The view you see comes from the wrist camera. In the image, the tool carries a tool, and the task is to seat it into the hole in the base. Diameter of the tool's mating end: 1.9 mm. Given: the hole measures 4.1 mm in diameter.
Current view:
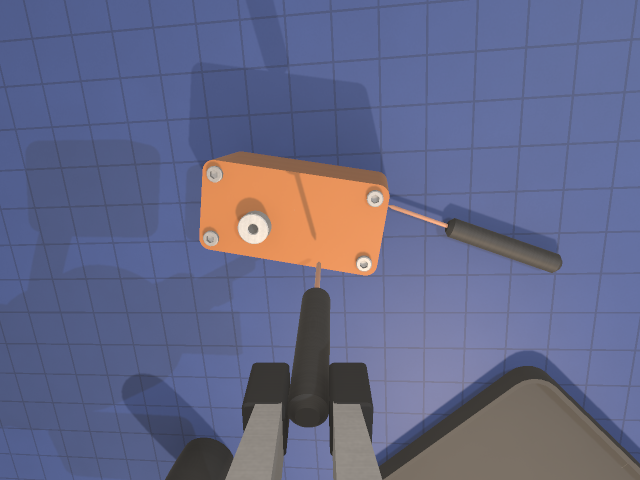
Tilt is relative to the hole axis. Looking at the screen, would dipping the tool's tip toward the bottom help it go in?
Yes
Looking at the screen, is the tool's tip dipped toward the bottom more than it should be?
No
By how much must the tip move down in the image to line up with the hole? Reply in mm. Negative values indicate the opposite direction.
-12.3
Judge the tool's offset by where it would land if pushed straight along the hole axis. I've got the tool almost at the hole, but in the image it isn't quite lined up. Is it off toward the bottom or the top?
bottom
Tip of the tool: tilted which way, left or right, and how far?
5° to the left
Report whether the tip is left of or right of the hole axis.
Right
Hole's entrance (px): (252, 229)
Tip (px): (319, 261)
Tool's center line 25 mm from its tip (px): (316, 290)
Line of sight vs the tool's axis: 24 degrees
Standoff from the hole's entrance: 1.2 mm
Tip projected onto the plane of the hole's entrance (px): (319, 260)
